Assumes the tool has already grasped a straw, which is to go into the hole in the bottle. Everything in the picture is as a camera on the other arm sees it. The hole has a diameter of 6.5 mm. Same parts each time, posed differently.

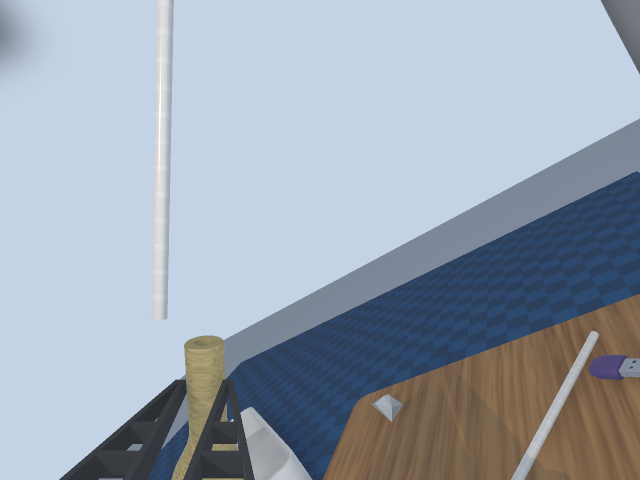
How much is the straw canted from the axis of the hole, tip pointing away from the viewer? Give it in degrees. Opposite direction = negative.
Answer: -4
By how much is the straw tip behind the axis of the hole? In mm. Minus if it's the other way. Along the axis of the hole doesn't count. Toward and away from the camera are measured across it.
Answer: 25
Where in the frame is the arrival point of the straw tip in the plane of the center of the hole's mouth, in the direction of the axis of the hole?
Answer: (159, 321)
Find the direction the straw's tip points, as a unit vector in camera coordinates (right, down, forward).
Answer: [-0.05, 0.99, 0.09]
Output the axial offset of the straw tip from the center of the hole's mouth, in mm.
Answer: 1

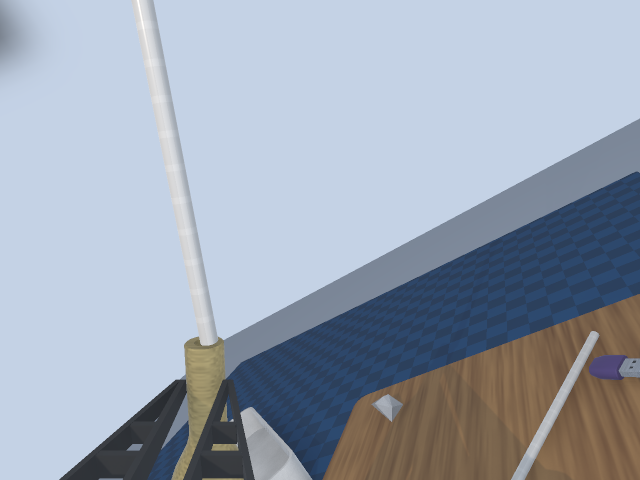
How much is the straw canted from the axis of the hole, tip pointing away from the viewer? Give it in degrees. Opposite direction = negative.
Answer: 2
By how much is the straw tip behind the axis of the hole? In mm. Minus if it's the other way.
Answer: -5
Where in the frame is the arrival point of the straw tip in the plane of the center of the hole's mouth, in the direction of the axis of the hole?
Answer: (209, 347)
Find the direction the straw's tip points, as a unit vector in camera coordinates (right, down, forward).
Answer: [0.12, 0.96, 0.24]
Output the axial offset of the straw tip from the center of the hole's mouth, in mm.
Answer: 2

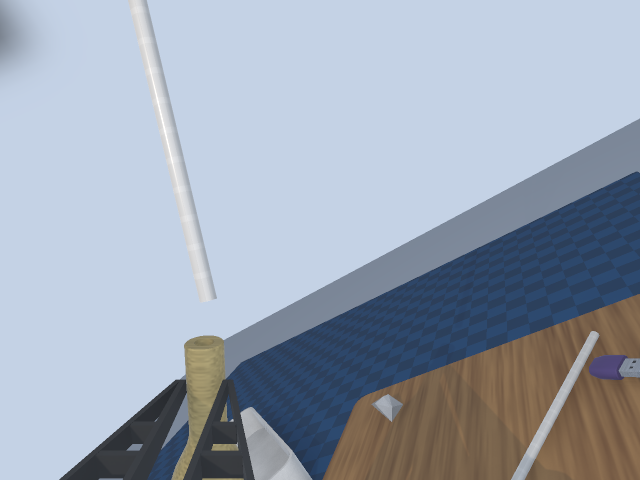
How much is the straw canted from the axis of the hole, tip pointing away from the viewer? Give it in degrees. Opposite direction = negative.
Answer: -10
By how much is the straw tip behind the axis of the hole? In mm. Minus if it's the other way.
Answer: 1
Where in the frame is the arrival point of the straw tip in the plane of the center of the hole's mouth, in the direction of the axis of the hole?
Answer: (210, 341)
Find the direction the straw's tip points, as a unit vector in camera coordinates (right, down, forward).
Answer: [0.21, 0.97, 0.06]
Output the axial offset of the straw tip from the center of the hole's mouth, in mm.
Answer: 14

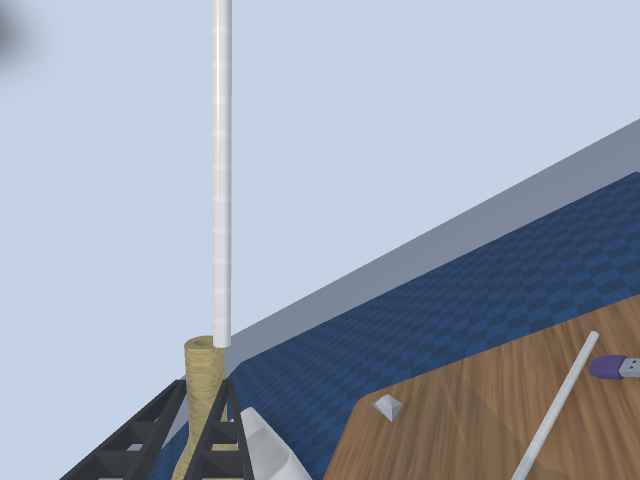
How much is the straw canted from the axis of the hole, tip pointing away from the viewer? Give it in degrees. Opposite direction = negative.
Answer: -1
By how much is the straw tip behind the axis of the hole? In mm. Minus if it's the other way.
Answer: -8
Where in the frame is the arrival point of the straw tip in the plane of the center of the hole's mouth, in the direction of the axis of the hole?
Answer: (222, 349)
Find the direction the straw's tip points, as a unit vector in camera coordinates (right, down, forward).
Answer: [-0.03, 0.99, 0.16]
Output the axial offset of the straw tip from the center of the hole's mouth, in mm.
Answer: 2

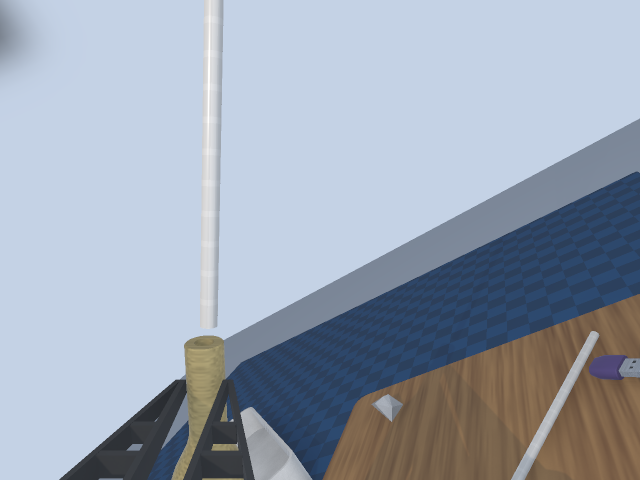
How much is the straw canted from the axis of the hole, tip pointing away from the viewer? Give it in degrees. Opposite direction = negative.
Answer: -1
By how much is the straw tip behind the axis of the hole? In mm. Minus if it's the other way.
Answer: -2
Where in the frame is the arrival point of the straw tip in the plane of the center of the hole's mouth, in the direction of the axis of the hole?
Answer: (209, 343)
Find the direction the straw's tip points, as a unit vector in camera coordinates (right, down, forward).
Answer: [-0.05, 0.99, 0.15]
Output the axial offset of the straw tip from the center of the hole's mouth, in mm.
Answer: 6

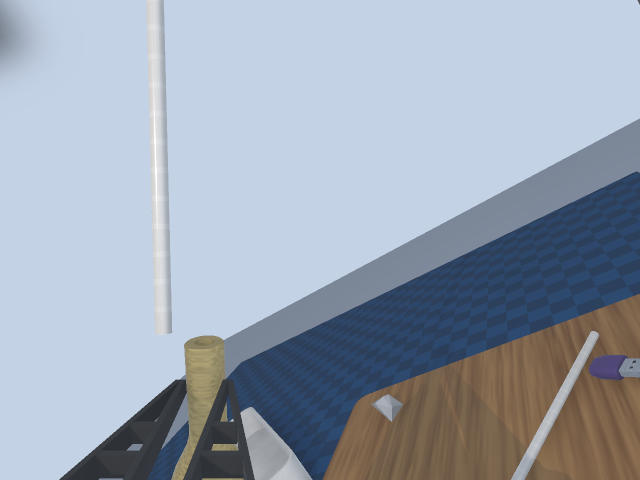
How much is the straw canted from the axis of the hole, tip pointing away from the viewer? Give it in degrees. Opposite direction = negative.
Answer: -8
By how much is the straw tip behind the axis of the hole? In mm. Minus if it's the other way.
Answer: 10
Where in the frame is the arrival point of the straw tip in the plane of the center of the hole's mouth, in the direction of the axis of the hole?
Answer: (163, 335)
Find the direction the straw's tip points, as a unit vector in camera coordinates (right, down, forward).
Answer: [0.01, 1.00, 0.03]
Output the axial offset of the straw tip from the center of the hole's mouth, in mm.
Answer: 1

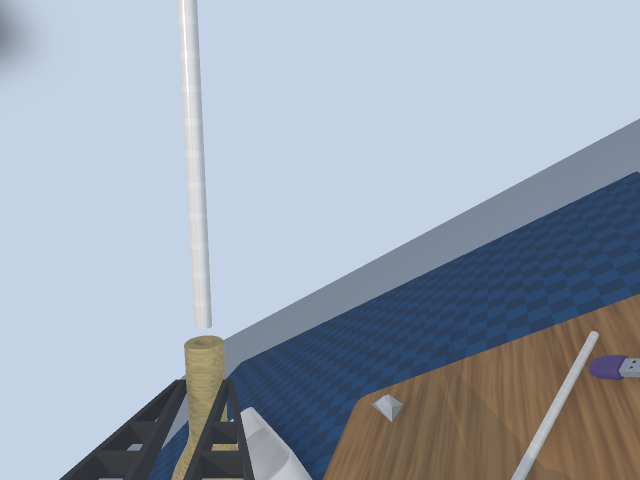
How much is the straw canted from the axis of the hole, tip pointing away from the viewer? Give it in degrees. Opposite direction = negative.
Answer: 0
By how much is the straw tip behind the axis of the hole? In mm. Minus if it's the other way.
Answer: 0
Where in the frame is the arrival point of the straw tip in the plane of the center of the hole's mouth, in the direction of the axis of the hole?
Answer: (204, 342)
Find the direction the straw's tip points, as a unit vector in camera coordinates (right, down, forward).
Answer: [0.00, 0.98, 0.18]
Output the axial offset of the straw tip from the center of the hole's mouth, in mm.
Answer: 5

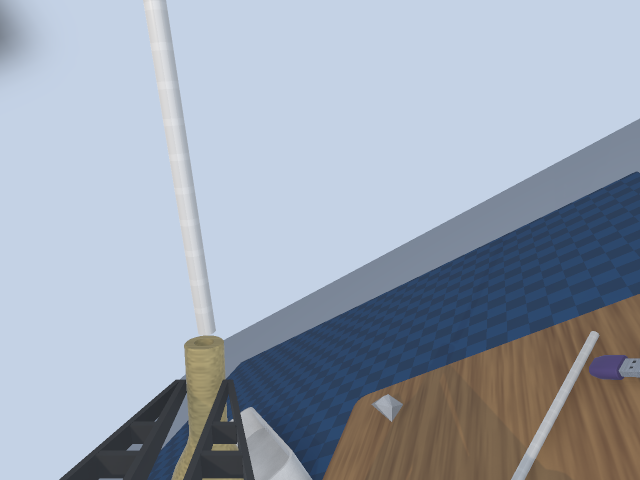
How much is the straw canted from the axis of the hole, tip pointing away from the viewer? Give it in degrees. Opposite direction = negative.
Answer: 7
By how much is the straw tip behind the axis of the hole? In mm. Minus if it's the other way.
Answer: -4
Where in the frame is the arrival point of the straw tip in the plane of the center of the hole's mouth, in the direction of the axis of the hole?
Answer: (207, 346)
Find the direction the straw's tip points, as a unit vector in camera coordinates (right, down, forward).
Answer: [0.06, 0.95, 0.31]
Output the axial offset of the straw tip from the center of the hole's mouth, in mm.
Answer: 5
